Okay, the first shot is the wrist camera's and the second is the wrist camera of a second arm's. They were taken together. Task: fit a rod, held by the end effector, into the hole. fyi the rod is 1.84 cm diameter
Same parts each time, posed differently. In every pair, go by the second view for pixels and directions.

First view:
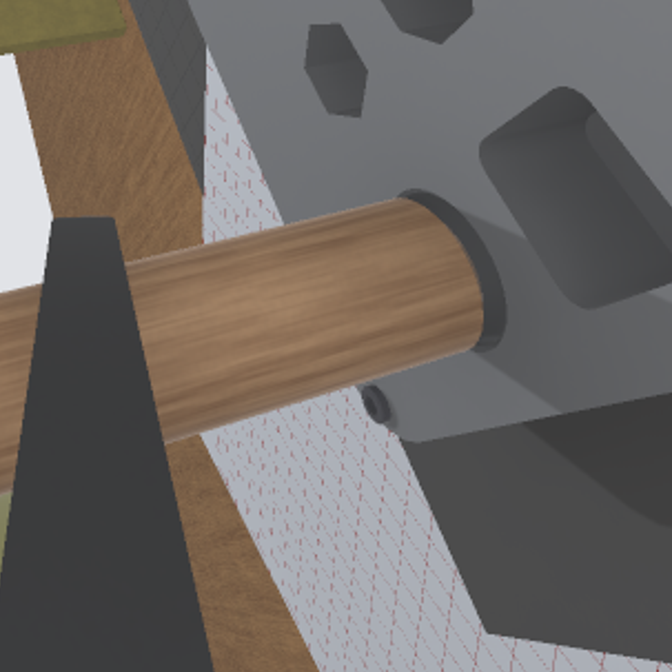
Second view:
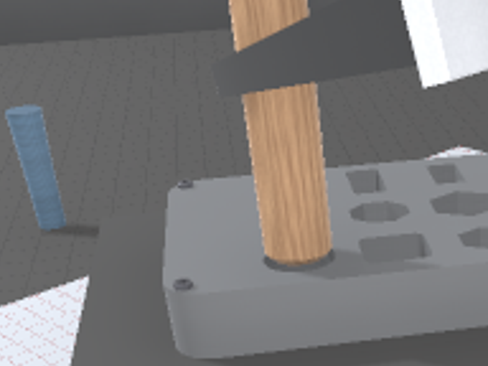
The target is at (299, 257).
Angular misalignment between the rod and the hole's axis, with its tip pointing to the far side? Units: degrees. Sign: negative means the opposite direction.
0.0

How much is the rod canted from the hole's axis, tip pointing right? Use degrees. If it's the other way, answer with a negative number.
0.0

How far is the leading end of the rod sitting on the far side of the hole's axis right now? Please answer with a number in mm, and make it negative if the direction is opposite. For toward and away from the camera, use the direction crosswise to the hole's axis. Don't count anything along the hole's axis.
0

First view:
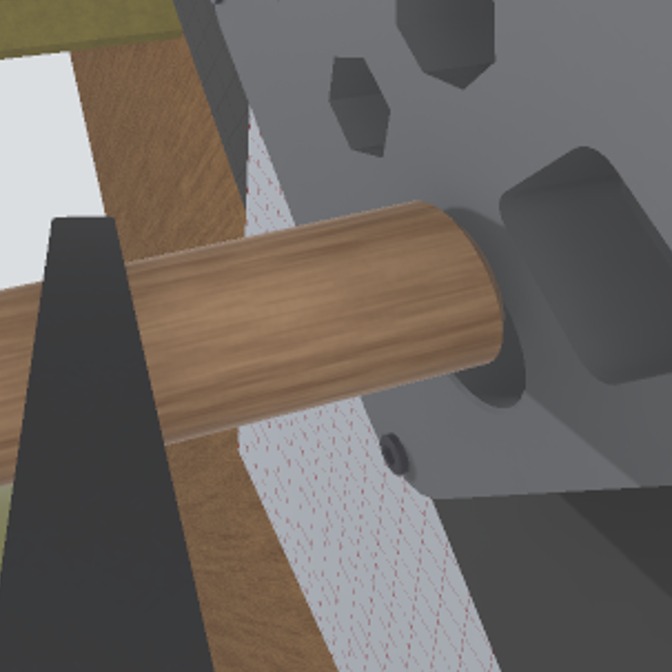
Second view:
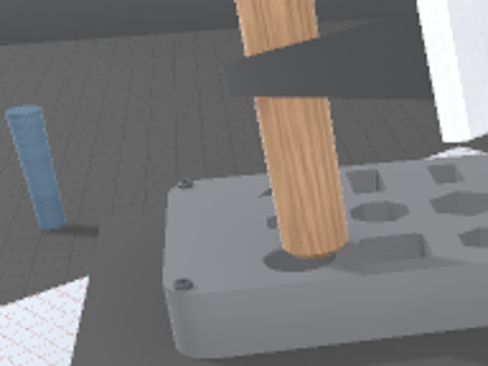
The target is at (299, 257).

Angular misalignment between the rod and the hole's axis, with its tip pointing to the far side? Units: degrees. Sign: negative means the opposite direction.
1.5

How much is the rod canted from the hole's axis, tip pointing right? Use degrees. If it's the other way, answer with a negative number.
3.1

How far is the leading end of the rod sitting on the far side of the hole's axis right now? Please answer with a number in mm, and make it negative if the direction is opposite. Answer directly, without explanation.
4

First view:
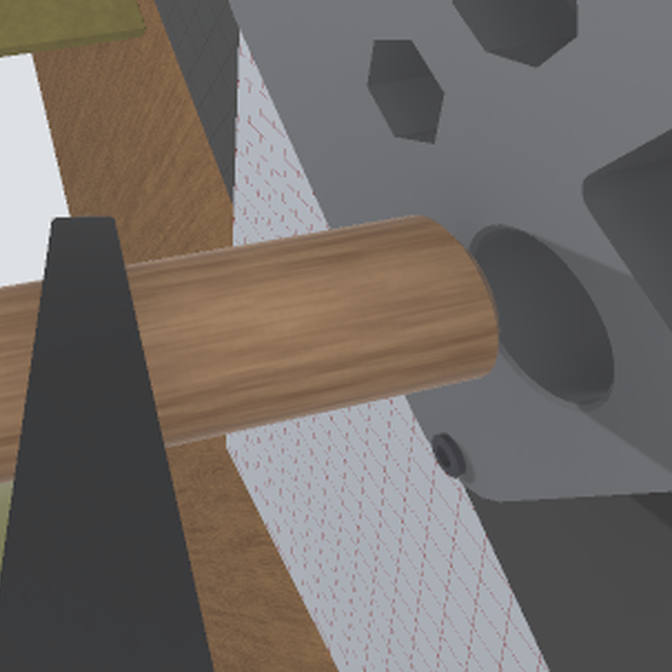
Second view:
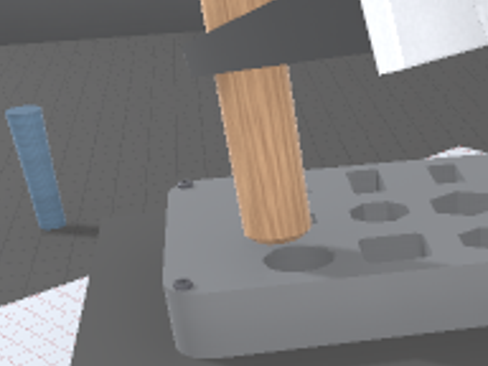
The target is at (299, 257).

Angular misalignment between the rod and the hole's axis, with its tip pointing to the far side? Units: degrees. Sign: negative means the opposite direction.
-2.5

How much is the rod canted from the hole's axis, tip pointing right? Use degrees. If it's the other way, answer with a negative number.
2.0

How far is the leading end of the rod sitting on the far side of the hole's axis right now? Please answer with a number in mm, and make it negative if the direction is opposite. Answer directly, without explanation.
4

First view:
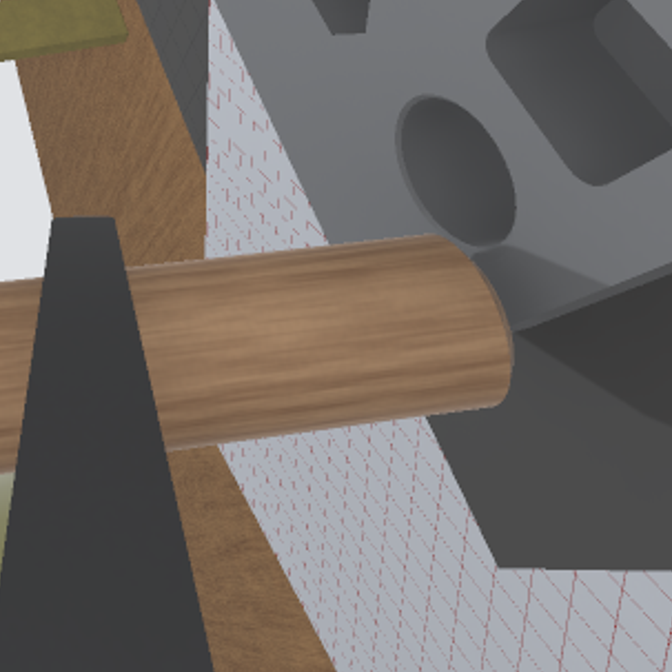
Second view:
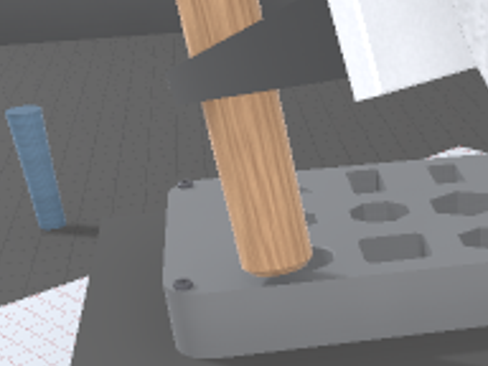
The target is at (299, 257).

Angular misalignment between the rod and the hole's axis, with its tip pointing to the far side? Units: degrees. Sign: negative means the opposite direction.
-7.4

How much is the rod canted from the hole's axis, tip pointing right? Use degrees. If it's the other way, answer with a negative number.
5.2

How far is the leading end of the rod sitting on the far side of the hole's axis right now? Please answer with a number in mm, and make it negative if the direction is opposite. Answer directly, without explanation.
-15

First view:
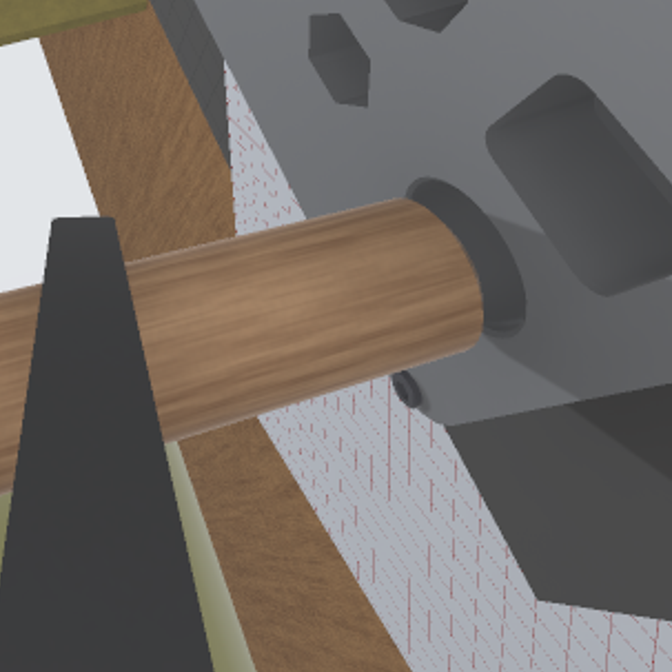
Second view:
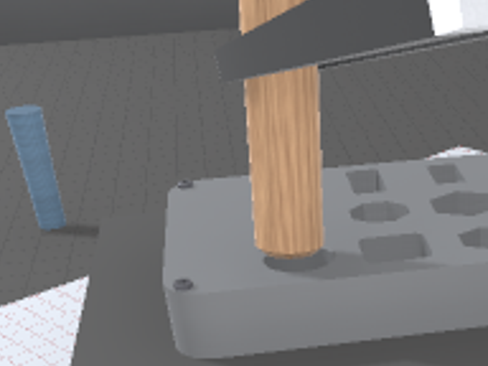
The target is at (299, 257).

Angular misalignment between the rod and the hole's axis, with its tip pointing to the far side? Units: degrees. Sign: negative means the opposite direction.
-3.7

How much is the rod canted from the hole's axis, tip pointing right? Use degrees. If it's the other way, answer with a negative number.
-4.2

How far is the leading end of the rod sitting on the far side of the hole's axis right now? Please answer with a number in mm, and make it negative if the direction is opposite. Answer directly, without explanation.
-1
